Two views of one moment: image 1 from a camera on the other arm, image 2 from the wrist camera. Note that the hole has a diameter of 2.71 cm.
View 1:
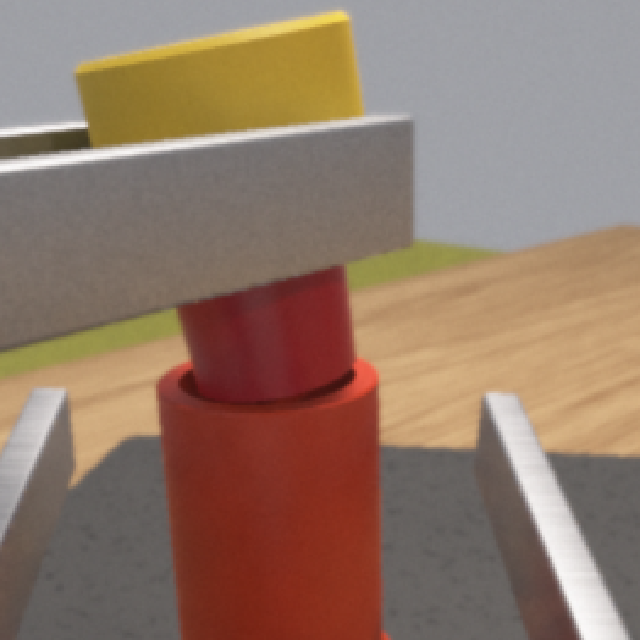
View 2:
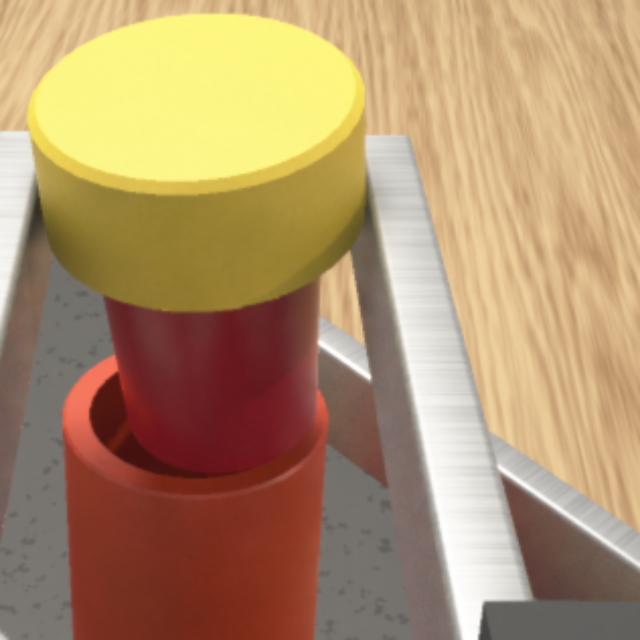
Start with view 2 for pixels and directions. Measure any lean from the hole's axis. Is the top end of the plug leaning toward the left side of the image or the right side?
Left side
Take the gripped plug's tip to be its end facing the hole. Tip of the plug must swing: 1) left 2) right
1
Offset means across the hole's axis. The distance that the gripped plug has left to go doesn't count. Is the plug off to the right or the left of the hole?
It's off to the right.
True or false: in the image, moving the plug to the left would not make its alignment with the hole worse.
True
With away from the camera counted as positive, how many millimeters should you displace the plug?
1.1 mm
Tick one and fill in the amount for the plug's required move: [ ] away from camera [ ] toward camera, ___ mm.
Away from camera, 1.1 mm
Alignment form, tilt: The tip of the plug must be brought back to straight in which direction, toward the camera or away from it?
The tip must be brought back 7° toward the camera.
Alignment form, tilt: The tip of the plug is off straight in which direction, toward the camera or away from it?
The tip is off straight by 7° away from the camera.
